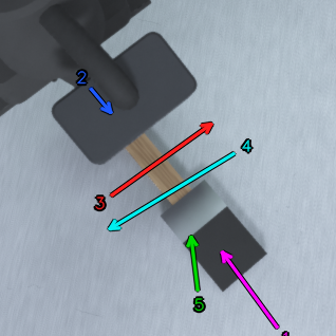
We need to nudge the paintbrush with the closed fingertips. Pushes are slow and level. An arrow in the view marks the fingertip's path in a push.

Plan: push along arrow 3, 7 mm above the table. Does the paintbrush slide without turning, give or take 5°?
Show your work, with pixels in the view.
The push goes from (111, 195) to (211, 124).
In the view, it goes mostly right.
The center of mass is at (185, 202).
The push's line passes above the center of mass.
Pushing right, above the center of mass, turns it clockwise.
Answer: No
